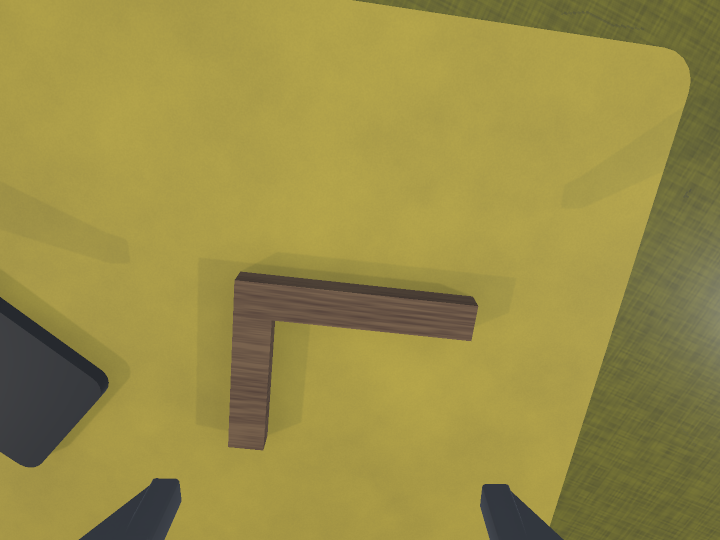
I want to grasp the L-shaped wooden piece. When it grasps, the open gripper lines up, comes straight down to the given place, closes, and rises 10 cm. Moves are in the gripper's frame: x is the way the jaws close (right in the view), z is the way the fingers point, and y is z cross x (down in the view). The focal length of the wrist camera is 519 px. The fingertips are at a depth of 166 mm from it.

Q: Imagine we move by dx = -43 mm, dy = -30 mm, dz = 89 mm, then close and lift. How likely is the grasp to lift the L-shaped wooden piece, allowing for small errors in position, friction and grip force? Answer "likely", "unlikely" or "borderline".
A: unlikely

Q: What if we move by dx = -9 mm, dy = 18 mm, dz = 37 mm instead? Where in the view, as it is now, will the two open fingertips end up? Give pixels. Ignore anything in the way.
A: (193, 460) and (433, 464)

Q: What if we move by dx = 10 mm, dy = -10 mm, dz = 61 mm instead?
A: (248, 368) and (473, 372)

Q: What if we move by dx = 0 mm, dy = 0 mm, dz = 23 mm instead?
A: (202, 444) and (466, 448)

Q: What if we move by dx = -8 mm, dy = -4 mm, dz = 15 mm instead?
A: (172, 450) and (450, 455)

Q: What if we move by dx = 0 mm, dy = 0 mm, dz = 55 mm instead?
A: (224, 395) and (452, 399)
